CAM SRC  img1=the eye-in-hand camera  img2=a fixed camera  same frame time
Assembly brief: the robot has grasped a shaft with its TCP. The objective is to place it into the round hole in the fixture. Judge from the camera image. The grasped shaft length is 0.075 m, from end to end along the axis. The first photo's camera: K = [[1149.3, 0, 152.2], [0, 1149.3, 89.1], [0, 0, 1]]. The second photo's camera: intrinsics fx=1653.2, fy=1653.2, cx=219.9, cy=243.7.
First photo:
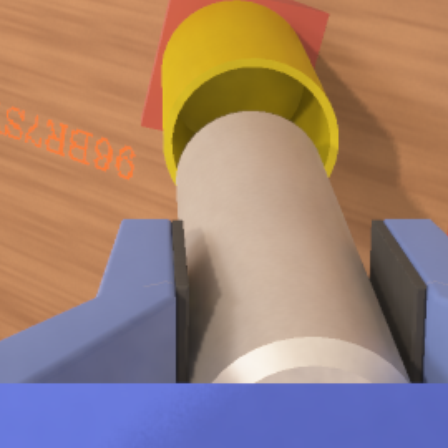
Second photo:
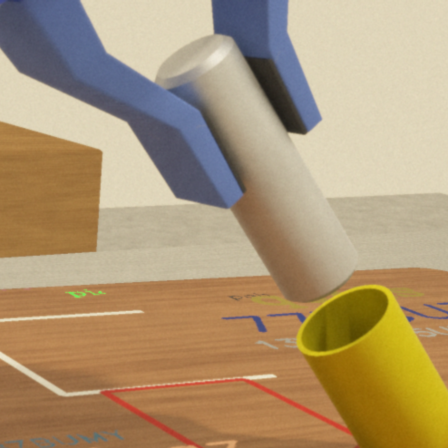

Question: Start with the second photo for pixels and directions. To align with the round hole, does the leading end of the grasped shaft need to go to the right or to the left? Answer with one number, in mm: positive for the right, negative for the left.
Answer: -0.6
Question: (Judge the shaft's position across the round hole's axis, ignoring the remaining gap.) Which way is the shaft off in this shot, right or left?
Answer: It's off to the right.
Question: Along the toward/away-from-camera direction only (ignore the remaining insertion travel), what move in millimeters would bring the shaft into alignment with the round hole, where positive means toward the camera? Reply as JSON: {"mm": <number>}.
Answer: {"mm": 1.6}
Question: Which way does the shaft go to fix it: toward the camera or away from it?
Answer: Toward the camera, 1.6 mm.
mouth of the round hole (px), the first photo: (251, 142)
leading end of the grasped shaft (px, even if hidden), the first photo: (248, 176)
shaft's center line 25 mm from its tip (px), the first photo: (263, 241)
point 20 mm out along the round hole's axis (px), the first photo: (261, 186)
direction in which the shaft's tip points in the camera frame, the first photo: [0.00, -0.29, 0.96]
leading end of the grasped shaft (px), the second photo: (323, 279)
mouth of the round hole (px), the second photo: (344, 319)
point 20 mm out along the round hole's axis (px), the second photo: (311, 264)
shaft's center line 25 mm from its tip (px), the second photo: (280, 208)
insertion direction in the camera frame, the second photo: [0.48, 0.78, 0.41]
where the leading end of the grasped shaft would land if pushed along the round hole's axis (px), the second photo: (345, 316)
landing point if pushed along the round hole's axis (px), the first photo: (242, 148)
